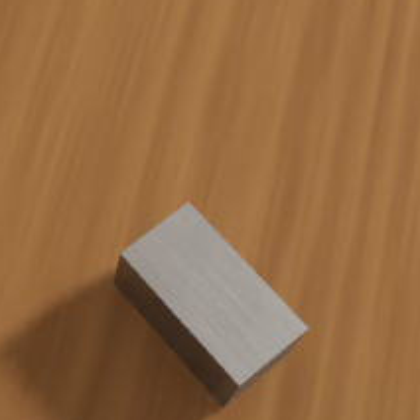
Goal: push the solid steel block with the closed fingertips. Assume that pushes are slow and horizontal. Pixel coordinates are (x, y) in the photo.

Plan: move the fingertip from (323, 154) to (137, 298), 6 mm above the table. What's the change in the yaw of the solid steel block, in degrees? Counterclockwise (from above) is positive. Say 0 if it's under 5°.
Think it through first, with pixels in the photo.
In the photo, it goes mostly left.
The center of mass is at (206, 304). Projected to the push's height, it's at (203, 309).
The push's line passes above the center of mass.
Pushing left, above the center of mass, turns it counterclockwise.
Answer: 69
